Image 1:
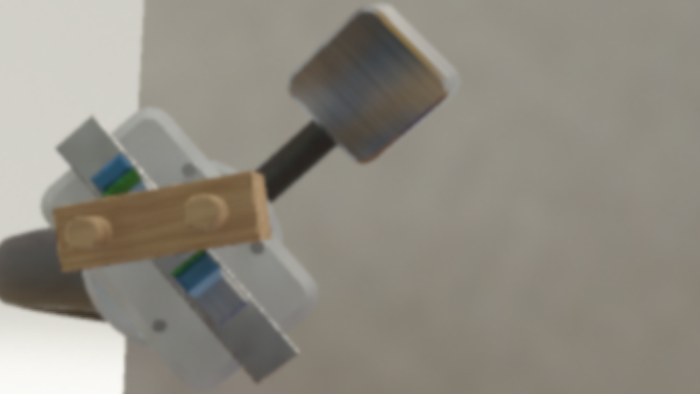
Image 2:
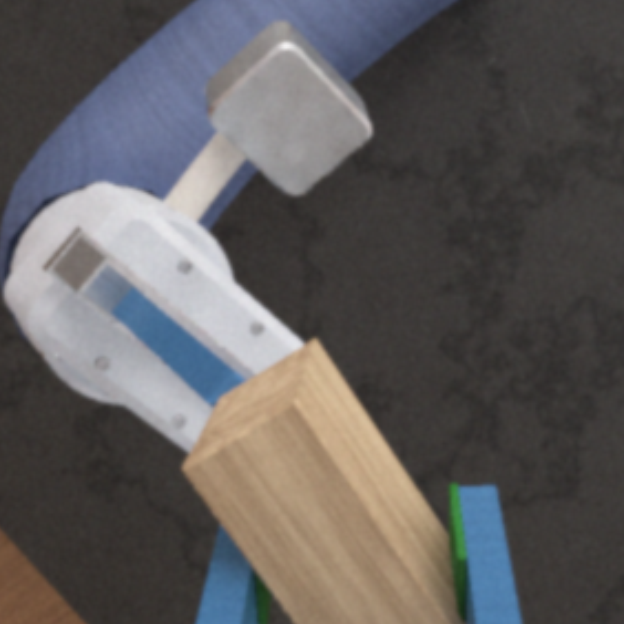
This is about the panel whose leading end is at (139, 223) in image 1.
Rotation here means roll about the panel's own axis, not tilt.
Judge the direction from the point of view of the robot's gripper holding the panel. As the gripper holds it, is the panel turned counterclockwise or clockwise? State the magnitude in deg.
31 degrees counterclockwise
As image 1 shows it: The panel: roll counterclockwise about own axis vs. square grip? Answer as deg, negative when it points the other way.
-31
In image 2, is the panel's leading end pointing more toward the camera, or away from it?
away
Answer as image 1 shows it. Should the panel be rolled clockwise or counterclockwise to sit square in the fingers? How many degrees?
31 degrees counterclockwise
